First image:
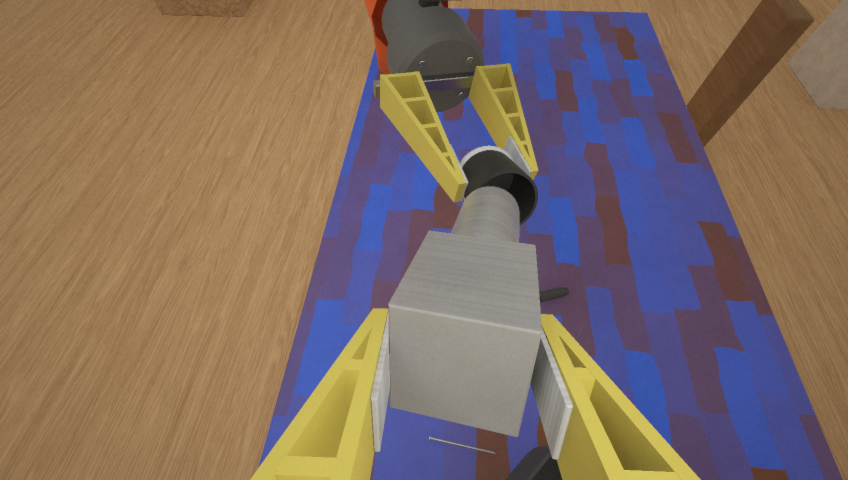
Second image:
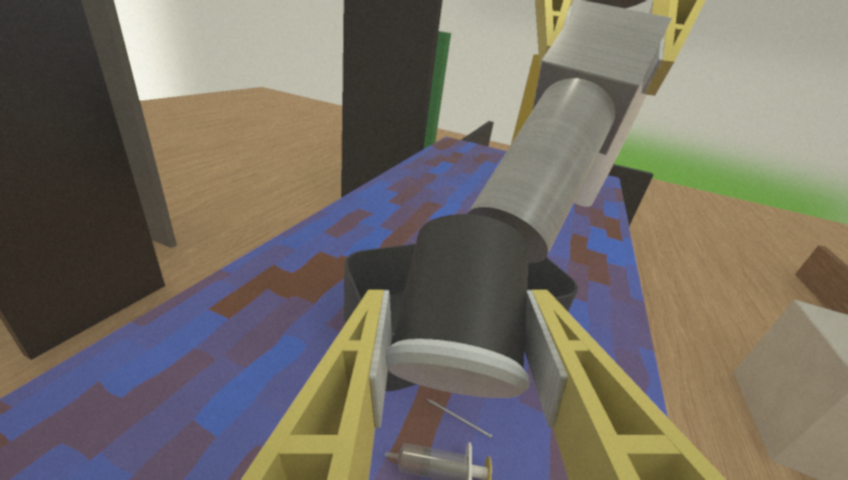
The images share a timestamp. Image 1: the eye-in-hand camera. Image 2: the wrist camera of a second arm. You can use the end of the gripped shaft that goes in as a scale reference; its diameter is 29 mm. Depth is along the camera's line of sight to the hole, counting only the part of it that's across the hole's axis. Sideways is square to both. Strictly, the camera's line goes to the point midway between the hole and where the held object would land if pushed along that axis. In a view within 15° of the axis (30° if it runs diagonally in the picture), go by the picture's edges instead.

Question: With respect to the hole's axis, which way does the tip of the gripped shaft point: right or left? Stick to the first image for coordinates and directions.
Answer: Right

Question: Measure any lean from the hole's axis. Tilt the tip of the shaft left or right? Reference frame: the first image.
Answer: Left

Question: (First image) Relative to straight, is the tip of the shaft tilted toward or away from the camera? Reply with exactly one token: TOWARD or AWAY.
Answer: AWAY
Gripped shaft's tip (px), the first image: (489, 213)
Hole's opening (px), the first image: (505, 202)
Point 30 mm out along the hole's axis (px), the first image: (526, 229)
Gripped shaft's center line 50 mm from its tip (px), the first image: (479, 261)
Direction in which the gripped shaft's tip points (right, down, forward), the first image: [0.23, -0.42, 0.88]
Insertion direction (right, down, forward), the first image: [-0.13, -0.49, 0.86]
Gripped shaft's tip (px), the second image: (505, 236)
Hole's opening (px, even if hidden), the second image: (471, 246)
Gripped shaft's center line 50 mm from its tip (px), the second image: (562, 135)
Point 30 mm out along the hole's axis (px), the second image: (481, 175)
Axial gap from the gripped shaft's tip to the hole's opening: 7.1 mm
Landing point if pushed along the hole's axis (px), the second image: (503, 255)
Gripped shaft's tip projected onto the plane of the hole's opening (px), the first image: (486, 208)

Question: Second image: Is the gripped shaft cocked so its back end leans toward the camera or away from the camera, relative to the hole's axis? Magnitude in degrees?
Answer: Toward, 3.2 deg

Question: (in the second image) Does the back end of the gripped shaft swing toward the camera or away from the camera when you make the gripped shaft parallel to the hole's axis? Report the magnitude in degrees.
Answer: Away, 3.2 deg
